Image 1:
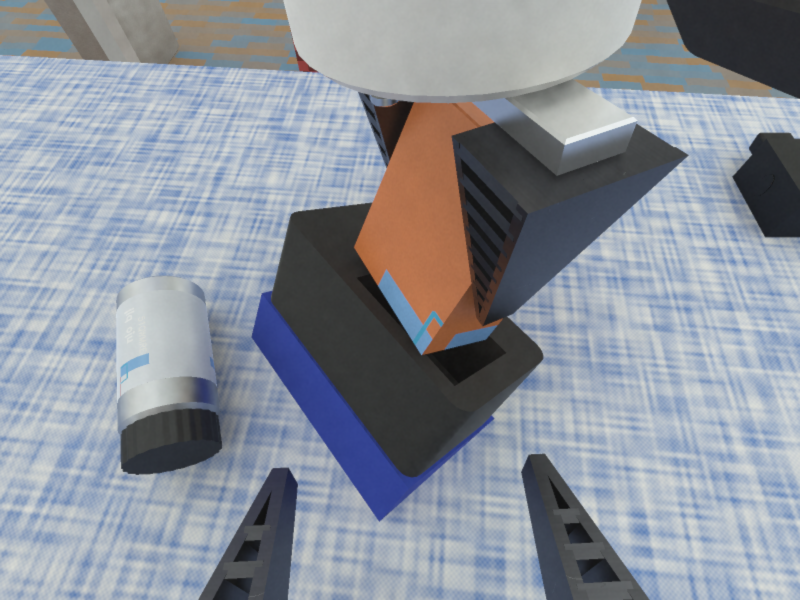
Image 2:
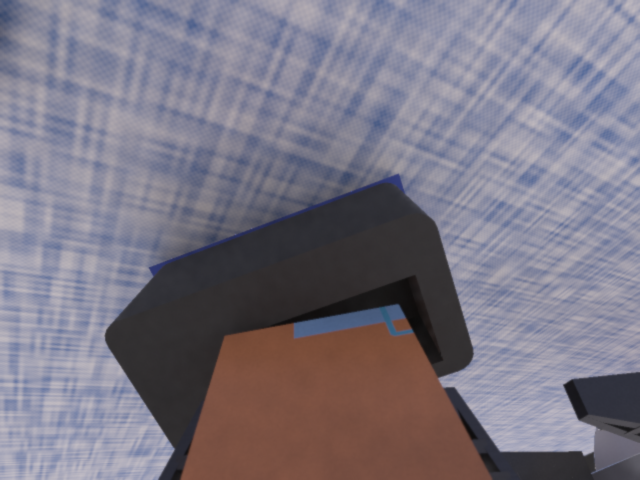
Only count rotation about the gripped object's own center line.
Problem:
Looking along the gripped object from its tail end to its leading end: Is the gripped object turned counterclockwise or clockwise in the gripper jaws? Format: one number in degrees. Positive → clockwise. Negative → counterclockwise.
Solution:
-6.7
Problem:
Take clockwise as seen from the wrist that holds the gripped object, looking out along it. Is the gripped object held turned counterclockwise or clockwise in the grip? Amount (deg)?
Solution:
6.7° counterclockwise
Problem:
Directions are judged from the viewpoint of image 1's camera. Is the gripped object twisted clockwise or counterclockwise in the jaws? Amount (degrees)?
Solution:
6.7° counterclockwise
